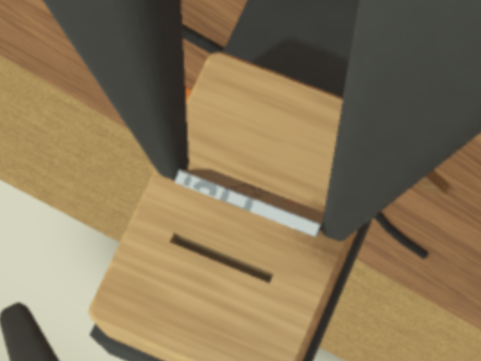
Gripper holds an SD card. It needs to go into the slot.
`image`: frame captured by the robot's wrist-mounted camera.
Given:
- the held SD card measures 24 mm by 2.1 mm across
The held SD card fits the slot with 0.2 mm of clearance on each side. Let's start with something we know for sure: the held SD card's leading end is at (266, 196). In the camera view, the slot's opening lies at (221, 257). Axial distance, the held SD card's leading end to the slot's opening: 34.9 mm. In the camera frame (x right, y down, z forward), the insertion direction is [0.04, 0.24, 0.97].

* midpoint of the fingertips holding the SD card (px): (254, 198)
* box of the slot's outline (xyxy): [169, 232, 274, 283]
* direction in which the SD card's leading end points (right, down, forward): [0.13, -0.10, 0.99]
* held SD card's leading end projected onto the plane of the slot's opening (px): (268, 244)
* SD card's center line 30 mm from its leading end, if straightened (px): (264, 138)
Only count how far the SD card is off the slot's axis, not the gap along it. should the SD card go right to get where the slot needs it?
no
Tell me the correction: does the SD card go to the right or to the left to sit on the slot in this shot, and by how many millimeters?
To the left, 10.5 millimeters
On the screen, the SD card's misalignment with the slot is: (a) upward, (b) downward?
(a) upward
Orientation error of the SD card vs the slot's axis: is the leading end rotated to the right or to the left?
right
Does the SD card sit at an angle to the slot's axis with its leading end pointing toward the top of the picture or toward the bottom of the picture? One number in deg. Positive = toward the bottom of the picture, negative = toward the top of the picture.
-19.7
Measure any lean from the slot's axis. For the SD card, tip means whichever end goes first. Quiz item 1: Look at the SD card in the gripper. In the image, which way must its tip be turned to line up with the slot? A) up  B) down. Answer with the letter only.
B
